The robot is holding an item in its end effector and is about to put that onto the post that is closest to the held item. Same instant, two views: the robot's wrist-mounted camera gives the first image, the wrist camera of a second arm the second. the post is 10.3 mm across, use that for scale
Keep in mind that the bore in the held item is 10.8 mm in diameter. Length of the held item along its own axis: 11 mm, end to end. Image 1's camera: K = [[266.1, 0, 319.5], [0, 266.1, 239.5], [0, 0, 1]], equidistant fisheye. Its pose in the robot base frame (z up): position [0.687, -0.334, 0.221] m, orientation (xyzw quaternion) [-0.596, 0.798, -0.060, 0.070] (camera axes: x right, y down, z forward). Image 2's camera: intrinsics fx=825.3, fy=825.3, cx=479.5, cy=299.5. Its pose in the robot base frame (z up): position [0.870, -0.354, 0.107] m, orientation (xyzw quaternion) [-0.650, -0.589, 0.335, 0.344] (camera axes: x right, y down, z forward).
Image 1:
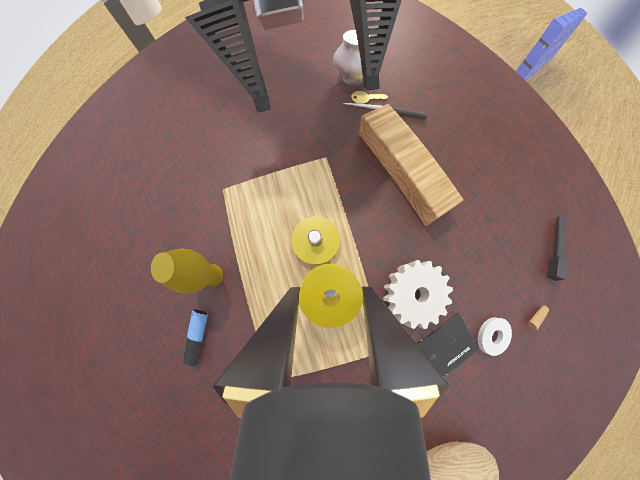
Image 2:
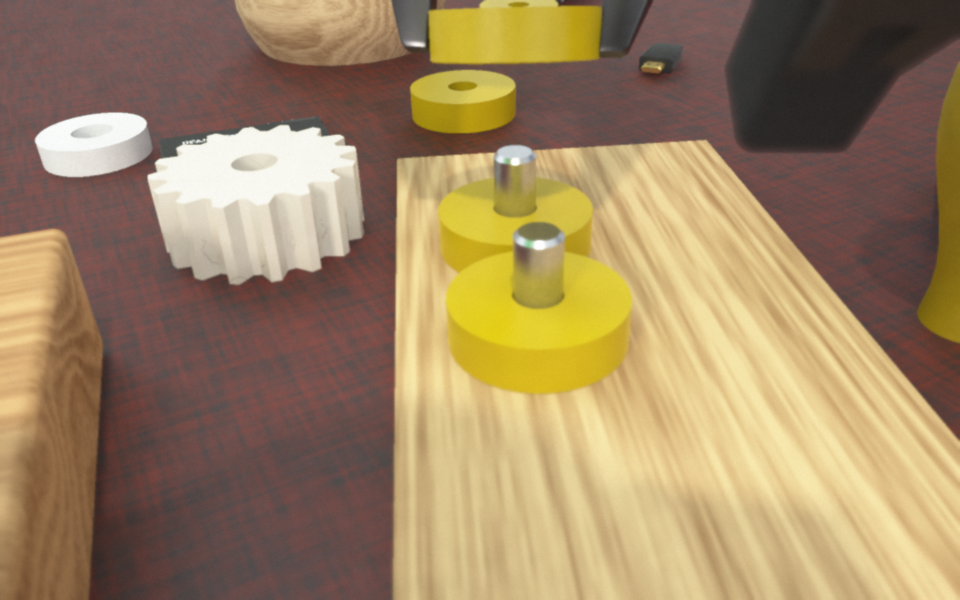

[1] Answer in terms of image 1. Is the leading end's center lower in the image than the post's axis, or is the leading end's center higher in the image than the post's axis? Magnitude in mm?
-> 2 mm lower
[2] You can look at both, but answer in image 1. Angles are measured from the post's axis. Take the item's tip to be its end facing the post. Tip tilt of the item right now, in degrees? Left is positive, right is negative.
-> +2°
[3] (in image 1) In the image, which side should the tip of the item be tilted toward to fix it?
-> Right
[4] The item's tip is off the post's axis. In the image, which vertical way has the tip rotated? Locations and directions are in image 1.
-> Up
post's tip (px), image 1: (330, 290)
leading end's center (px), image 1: (330, 293)
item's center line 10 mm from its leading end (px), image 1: (331, 297)
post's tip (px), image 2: (514, 151)
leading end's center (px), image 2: (515, 60)
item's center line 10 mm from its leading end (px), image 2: (514, 13)
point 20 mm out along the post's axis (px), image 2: (514, 68)
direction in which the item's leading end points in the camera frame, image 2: [0.02, 0.95, 0.31]
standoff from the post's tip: 21 mm
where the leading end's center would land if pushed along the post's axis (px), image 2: (515, 148)
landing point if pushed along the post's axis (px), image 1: (330, 292)
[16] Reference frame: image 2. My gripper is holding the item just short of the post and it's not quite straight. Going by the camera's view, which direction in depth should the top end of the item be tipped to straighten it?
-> Toward the camera
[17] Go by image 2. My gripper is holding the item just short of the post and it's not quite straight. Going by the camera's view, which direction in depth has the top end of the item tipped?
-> Away from the camera
